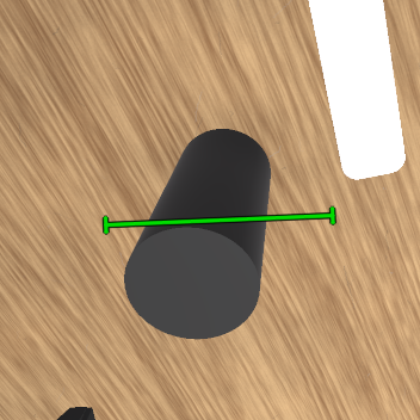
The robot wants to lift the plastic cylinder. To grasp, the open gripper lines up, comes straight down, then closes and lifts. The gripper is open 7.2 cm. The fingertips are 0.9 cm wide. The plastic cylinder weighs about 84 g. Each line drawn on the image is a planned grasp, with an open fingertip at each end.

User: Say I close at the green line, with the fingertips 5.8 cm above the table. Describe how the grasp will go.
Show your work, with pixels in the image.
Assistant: Open fingertips: (105, 224) and (332, 215)
Way in: clear.
The fingers overlap it by 2.5 cm from their tips.
Width at the pads: 3.7 cm
Once gripped, the pads press on it about 15° from head-on.
Weight: about 84 g
Center of mass: (212, 218), 0.7 cm horizontally from the middle of where it's gripped
The pads can hold that.
Answer: It's held firmly, and lifts cleanly.
